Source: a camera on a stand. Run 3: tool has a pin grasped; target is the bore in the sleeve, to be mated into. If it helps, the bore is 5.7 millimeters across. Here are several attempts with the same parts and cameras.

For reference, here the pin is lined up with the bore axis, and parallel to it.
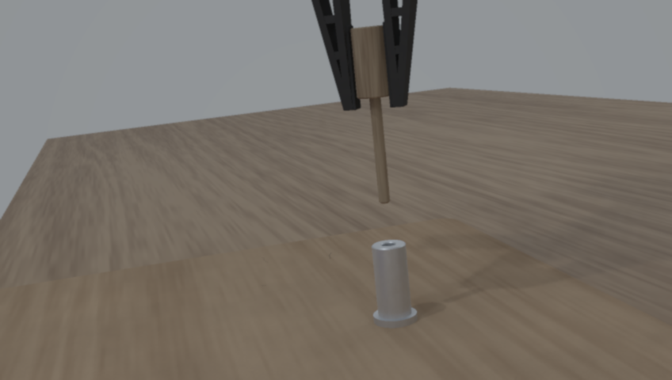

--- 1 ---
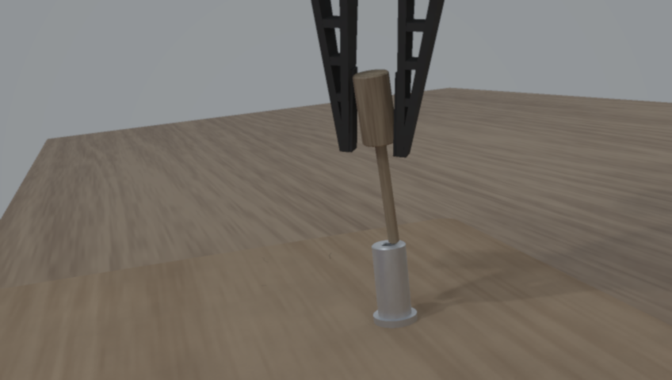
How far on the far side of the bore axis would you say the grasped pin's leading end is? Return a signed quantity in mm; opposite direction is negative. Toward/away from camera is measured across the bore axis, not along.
-0.7
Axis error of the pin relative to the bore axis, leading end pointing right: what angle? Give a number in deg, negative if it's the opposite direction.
2
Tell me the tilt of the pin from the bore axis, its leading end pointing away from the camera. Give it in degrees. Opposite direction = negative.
8
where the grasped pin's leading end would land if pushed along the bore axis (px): [394, 244]
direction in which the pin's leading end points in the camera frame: [0.15, 0.94, 0.31]
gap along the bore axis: 0.6 mm

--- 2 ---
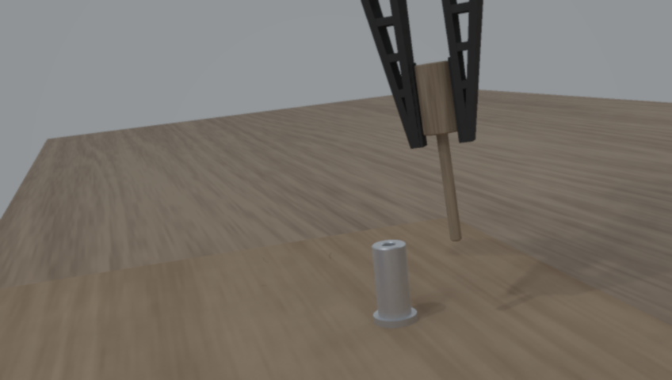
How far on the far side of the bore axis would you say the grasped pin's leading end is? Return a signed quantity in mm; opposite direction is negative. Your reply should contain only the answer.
-7.1
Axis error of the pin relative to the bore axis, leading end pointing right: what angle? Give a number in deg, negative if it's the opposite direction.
3
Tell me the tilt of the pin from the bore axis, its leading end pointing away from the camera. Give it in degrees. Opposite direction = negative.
-3
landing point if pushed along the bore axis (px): [456, 243]
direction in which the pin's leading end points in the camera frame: [0.15, 0.98, 0.12]
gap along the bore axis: 1.2 mm

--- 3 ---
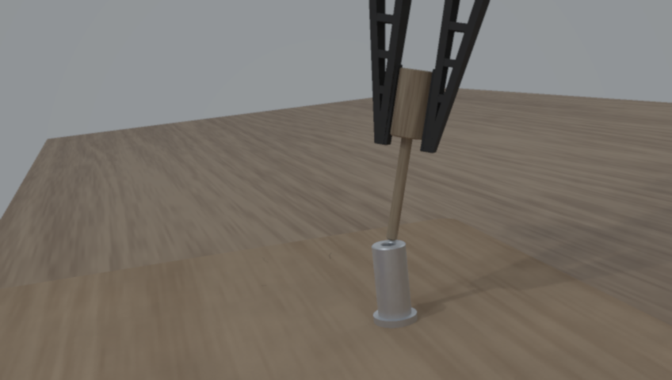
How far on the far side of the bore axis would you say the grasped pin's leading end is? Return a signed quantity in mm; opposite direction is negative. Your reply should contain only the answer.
4.3
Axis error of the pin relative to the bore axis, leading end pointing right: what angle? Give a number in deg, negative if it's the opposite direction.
-14
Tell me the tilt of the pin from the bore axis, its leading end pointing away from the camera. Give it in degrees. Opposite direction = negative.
-2
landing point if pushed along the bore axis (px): [391, 241]
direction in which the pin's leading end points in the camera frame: [-0.14, 0.98, 0.15]
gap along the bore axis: 0.5 mm
